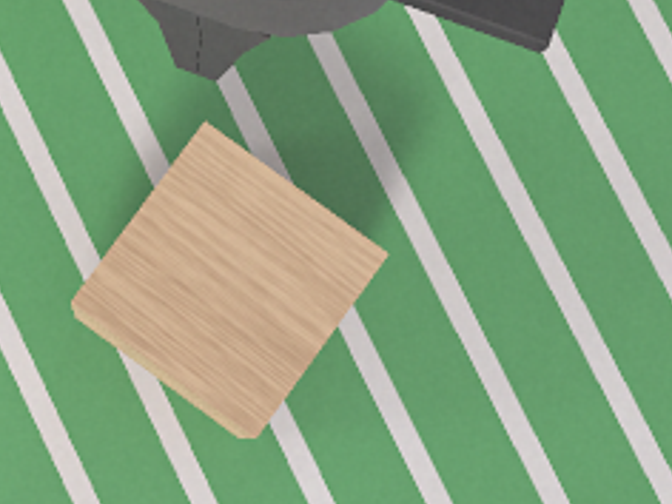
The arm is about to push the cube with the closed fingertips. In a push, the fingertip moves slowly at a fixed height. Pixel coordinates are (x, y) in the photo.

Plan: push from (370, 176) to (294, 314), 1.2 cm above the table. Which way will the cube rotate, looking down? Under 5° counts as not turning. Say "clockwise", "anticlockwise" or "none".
clockwise
